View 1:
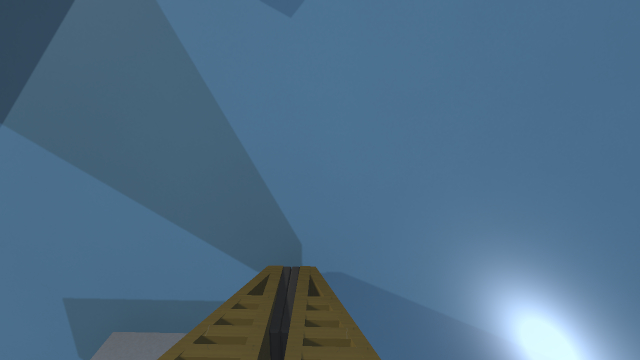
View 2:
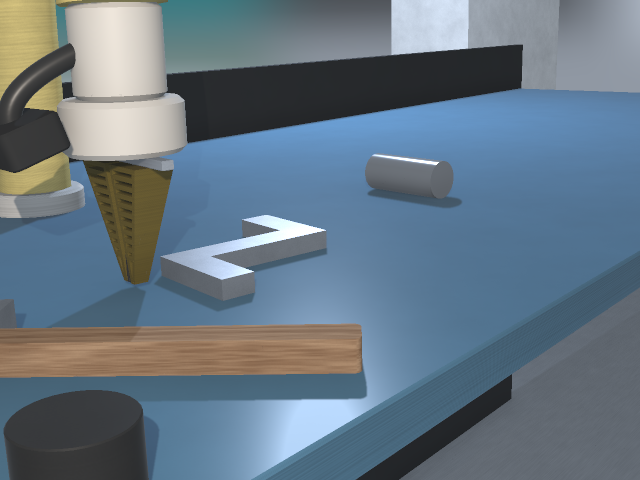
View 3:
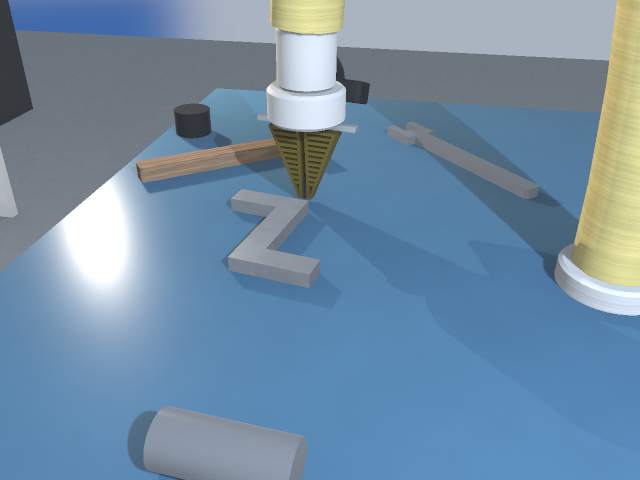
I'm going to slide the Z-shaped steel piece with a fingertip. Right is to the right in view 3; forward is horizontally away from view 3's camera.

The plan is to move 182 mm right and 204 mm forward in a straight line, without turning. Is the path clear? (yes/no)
no
